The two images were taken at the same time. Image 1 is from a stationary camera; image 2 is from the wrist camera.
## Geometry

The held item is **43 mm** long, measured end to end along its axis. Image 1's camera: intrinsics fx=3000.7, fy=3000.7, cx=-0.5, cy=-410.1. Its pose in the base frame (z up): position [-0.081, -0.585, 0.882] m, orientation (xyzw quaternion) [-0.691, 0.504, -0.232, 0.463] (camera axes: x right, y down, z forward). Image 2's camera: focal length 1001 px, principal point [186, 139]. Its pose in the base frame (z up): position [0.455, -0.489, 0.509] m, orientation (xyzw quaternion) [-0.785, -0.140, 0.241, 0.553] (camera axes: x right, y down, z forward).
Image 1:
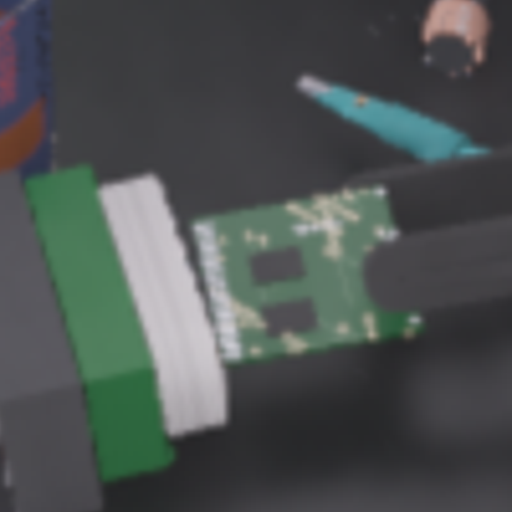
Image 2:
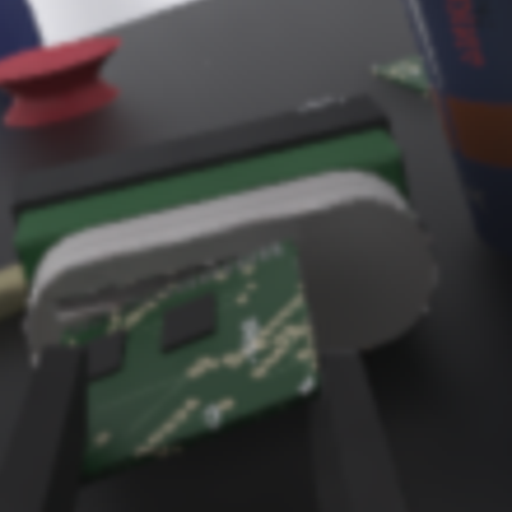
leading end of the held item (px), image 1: [207, 292]
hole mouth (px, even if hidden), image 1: [195, 295]
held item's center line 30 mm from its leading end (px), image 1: [345, 268]
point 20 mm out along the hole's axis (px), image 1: [285, 274]
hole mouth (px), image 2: [176, 281]
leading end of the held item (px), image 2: [177, 288]
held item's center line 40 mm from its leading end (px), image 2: [167, 436]
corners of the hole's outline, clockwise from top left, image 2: [54, 303], [296, 246], [299, 259], [58, 316]
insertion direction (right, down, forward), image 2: [-0.05, -0.27, 0.96]
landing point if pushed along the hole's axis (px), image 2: [177, 280]
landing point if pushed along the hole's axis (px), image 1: [194, 295]
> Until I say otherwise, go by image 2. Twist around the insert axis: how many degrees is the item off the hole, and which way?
11°, counterclockwise
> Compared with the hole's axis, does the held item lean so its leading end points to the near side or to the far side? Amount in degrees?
near side, 1°
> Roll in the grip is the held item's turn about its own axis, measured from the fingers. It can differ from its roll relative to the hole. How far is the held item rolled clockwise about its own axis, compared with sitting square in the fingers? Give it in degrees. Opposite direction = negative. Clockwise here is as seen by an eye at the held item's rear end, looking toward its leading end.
-25
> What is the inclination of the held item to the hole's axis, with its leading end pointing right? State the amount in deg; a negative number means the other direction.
4
